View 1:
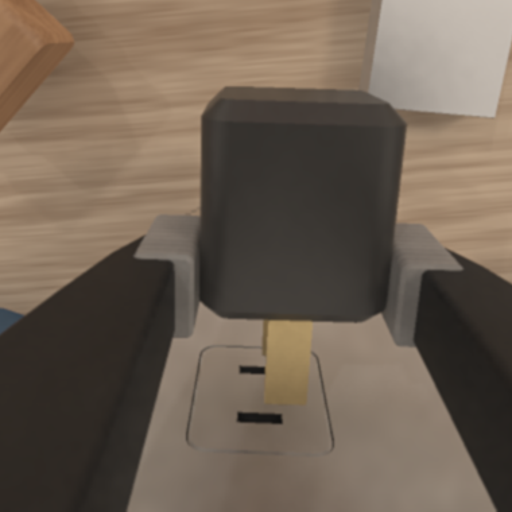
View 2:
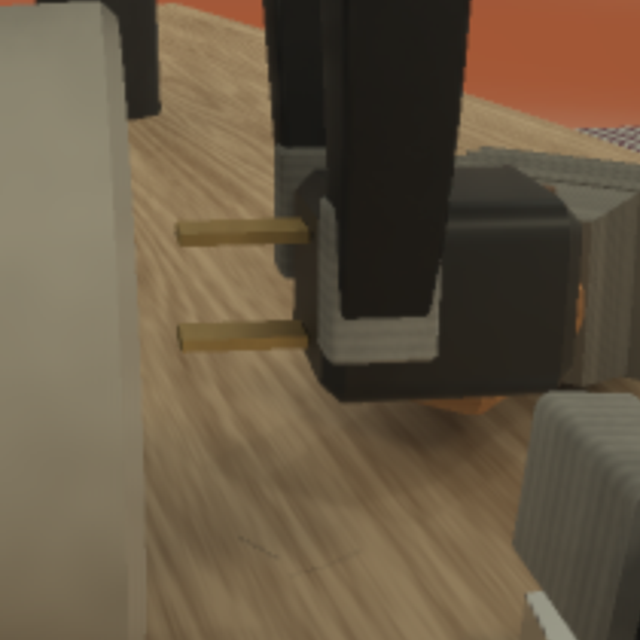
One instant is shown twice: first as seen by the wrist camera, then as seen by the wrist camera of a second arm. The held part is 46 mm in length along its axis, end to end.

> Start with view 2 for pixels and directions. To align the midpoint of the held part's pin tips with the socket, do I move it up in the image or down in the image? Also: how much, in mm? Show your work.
Tip at (176, 286), socket at (128, 310)
Gap along the axis ≈ 5.8 mm
Pushed straight in, it lands at (127, 288)
Its miss has a component of 21.3 px up in the image
Scale that way ≈ 8.44 px/mm
Offset = 21.3 / 8.44 = 2.5 mm
So: Down, 2.5 mm
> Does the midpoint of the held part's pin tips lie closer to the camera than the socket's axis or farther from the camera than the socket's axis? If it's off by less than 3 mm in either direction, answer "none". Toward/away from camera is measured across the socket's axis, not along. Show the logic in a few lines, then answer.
View 2: tip at (176, 286), socket at (128, 310)
View 1: tip at (282, 377), socket at (259, 392)
Let g be the gap along the axis, d the offset away from view 2's camera, and s the offset downward in view 2
s ≈ -2.5 mm
In view 2 it looks 5.9 mm out along the axis: 1.0 g - 0.02 d = 5.9
In view 1 it looks 3.6 mm across the axis (right is positive): -0.97 d + 0.24 s = 3.6
Solving: g = 5.8 mm, d = -4.3 mm
So: Closer
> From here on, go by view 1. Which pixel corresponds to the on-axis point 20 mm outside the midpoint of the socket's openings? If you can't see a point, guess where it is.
(264, 286)
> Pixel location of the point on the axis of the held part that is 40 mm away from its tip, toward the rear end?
(296, 133)
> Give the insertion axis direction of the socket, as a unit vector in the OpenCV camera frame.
[-0.03, 0.96, 0.28]
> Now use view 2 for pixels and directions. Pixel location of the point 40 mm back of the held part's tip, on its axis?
(505, 276)
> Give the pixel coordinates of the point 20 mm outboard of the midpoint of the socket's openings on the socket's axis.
(292, 303)
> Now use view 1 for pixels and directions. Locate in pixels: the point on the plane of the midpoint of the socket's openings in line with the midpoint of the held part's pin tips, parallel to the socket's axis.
(280, 407)
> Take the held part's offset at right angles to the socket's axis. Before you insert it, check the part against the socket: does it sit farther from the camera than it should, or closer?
Closer
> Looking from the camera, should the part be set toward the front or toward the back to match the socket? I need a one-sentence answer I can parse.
It should be set toward the back.
